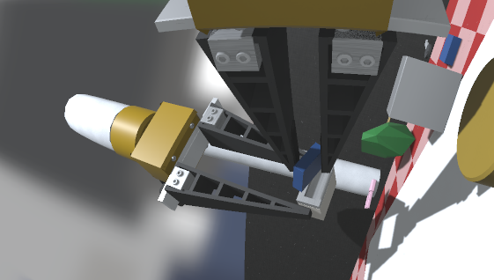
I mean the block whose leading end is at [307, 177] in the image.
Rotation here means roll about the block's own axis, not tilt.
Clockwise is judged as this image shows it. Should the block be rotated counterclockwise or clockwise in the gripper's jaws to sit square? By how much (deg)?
30.4 degrees counterclockwise
